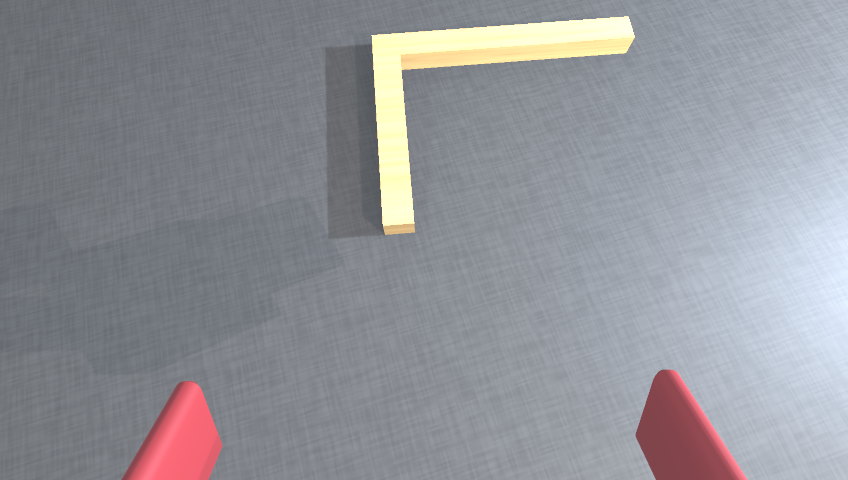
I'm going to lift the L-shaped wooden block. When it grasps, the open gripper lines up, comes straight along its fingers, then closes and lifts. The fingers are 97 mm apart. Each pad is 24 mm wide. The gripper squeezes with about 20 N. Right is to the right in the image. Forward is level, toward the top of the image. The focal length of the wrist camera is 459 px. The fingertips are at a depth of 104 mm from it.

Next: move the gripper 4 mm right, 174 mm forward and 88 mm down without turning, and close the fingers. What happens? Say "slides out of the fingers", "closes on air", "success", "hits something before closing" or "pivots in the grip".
success

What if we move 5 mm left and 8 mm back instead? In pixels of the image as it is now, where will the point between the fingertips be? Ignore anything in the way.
[405, 445]

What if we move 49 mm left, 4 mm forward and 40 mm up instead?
[98, 381]
